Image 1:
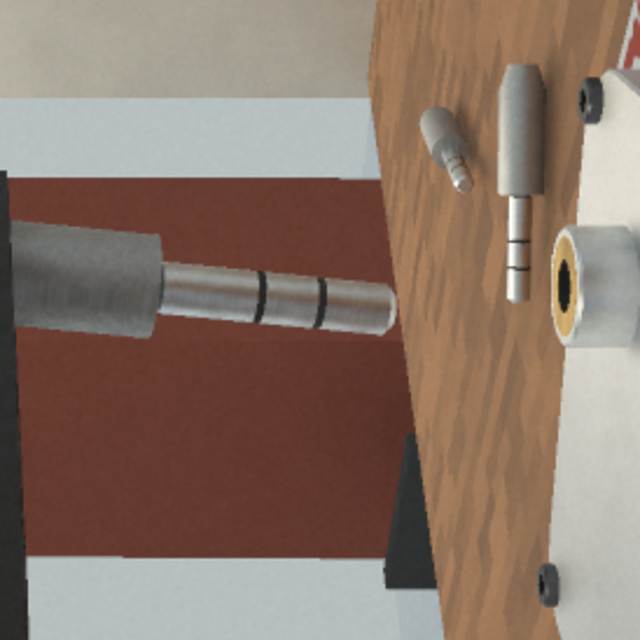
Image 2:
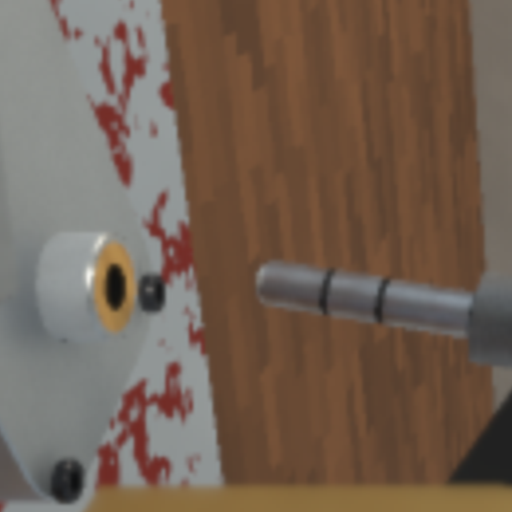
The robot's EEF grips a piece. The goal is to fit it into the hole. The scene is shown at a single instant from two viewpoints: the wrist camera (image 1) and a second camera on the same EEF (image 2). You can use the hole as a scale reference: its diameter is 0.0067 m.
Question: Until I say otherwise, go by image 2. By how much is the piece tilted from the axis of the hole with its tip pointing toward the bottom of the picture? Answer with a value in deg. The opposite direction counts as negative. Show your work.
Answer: Tip at [262, 280]
30 mm back along its center line: [479, 316]
If it were straight, that would be at [481, 281]
The difference has a component of 35.5 px toward the bottom of the picture
At about 7.35 px/mm, that's 35.5 / 7.35 = 4.8 mm
Its rear end leans asin(4.8 / 30) = 9° that way, so its tip points toward the top of the picture
Answer: -9
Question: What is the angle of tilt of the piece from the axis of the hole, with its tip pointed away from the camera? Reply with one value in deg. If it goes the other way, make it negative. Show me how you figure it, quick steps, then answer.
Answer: If it were straight, the piece would be seen about 71° from end-on
It's seen about 72° from end-on
Its rear end leans 72 - 71 = 1° further from the camera, so its tip points nearer to the camera
Answer: -1
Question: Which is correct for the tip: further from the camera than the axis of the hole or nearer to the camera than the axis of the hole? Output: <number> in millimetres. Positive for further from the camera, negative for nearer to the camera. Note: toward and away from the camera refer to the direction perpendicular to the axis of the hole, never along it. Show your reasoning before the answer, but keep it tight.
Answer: Image 2: tip at [262, 280], hole at [115, 287]
Image 1: tip at [391, 310], hole at [564, 286]
Let g be the gap along the axis, d the offset away from image 2's camera, and s the offset downward in image 2
s ≈ -0.9 mm
In image 2 it looks 18.4 mm out along the axis: 0.91 g + 0.41 d = 18.4
In image 1 it looks 3.0 mm across the axis (down is positive): -0.89 d - 0.45 s = 3.0
Solving: g = 21.5 mm, d = -2.9 mm
Answer: -2.9
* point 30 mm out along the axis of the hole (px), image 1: [322, 285]
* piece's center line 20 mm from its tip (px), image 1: [233, 294]
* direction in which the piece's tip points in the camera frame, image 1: [0.99, 0.10, 0.11]
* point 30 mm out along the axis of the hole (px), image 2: [330, 287]
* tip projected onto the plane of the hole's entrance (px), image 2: [105, 280]
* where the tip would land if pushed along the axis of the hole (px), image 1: [565, 310]
